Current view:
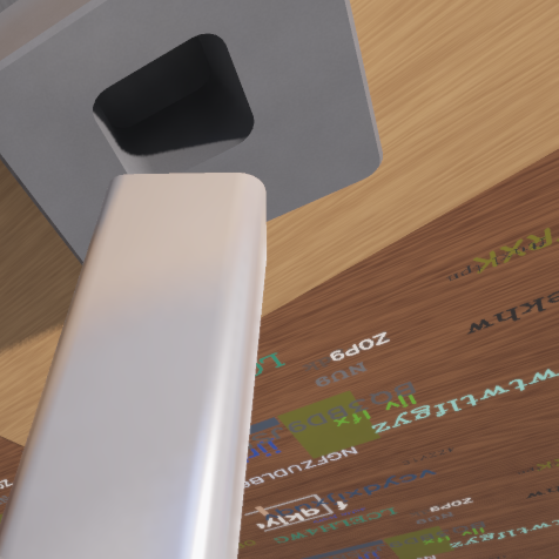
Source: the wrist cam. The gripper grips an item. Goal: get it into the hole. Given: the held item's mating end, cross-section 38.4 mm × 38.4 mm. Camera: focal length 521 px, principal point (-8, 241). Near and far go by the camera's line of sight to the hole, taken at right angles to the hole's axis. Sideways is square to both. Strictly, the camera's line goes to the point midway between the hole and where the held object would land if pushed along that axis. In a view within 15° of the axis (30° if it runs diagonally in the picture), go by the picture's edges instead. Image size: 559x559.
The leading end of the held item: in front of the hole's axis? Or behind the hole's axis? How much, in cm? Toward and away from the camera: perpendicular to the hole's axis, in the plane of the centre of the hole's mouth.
1.06 cm behind
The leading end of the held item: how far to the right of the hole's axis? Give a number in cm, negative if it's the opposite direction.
-1.01
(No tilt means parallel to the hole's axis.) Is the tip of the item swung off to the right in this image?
Yes.
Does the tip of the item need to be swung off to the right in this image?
No.
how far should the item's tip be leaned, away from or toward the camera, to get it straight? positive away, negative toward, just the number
+2°
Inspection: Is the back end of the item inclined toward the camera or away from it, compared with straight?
The back end is inclined 2° away from the camera.
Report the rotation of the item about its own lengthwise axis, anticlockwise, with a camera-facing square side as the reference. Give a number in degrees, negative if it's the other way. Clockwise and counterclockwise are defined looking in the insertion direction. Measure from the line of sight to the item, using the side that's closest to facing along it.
13
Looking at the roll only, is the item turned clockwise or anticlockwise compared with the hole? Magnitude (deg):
13 deg clockwise
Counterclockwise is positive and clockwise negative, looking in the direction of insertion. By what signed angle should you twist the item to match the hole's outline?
+13°
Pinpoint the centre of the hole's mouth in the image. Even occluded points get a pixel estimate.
(174, 118)
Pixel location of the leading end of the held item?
(187, 222)
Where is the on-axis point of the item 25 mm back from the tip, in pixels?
(171, 300)
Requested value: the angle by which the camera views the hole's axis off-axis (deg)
33
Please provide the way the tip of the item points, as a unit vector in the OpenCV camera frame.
[0.35, -0.79, 0.51]
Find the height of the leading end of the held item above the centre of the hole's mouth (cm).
3.35
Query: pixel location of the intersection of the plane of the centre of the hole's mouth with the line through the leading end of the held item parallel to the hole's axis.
(156, 158)
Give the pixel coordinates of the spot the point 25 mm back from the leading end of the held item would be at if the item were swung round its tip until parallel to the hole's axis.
(218, 288)
